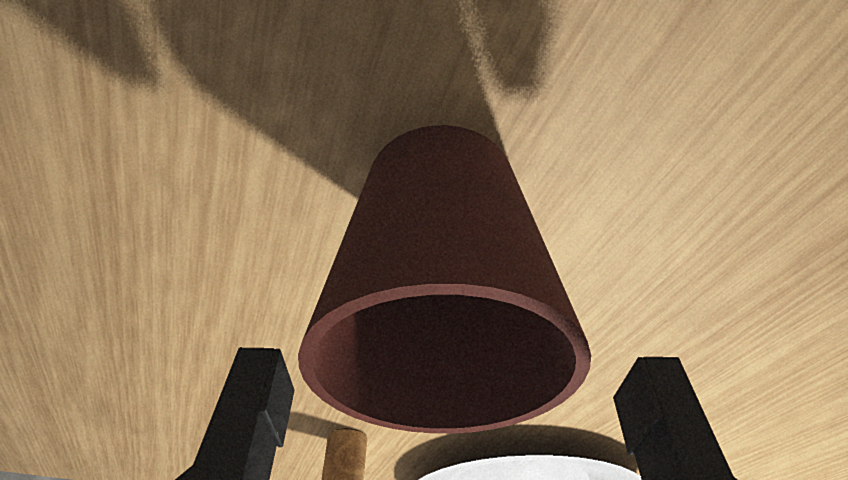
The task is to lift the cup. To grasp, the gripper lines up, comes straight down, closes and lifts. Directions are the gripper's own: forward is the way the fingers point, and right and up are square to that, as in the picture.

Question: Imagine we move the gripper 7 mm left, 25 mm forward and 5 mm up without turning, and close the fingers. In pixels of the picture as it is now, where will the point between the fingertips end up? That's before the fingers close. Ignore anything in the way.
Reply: [432, 286]

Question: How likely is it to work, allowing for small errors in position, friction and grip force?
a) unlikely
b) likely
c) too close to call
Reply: b

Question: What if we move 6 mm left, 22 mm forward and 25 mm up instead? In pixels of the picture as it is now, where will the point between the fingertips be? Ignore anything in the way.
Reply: [435, 245]

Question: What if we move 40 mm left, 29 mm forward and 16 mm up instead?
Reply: [315, 246]

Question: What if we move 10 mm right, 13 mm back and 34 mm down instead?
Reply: [484, 471]

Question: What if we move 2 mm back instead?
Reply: [456, 381]

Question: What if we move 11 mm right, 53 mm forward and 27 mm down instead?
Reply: [475, 282]

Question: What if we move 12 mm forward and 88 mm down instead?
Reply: [441, 456]

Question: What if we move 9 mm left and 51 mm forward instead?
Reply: [426, 234]
